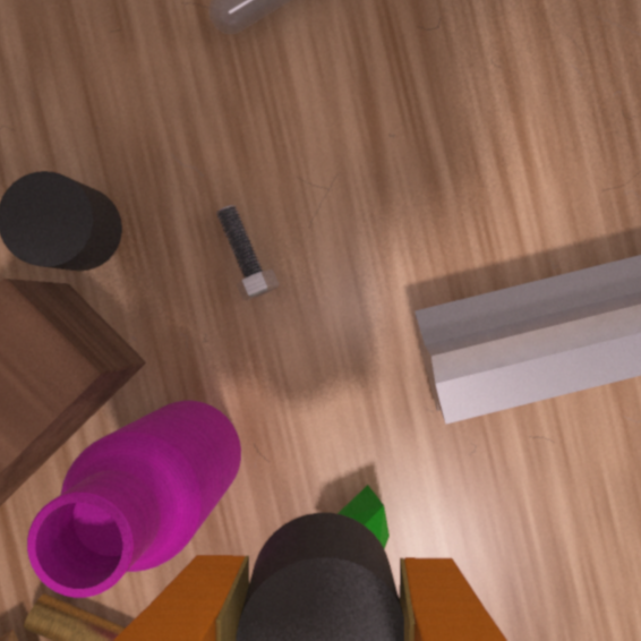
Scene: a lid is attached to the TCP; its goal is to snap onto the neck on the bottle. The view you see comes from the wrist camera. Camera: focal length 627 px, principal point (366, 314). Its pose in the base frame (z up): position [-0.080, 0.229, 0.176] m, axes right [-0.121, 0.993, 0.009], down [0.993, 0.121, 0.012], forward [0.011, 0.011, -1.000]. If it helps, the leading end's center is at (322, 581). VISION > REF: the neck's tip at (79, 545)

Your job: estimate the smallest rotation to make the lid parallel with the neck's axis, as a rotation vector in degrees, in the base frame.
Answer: [3, 0, 0]
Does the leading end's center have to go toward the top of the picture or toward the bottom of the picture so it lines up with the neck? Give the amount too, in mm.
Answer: up, 5.4 mm
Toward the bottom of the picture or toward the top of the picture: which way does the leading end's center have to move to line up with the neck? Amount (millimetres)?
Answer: up, 5.4 mm
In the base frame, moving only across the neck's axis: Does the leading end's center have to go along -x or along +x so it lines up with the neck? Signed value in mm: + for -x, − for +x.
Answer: 0.3
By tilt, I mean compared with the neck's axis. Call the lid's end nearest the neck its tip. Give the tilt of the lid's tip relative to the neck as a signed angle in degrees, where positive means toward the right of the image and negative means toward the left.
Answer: -4°
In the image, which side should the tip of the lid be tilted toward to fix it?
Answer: Right
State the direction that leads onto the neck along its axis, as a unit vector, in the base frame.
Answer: [0.00, 0.00, -1.00]
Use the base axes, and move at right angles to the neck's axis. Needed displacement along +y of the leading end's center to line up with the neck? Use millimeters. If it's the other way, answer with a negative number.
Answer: -42.2
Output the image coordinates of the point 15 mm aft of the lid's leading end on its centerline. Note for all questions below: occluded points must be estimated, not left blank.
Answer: (322, 626)
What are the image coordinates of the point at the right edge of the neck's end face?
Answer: (132, 545)
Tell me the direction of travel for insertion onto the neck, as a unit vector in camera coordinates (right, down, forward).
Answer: [-0.01, -0.01, 1.00]
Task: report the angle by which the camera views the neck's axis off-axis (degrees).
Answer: 31 degrees
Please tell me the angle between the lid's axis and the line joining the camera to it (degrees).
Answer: 24 degrees
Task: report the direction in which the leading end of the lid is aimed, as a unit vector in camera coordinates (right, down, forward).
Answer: [-0.07, -0.01, 1.00]
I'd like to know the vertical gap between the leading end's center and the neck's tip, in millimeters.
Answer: 1.9 mm
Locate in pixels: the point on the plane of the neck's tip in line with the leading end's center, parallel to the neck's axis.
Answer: (322, 576)
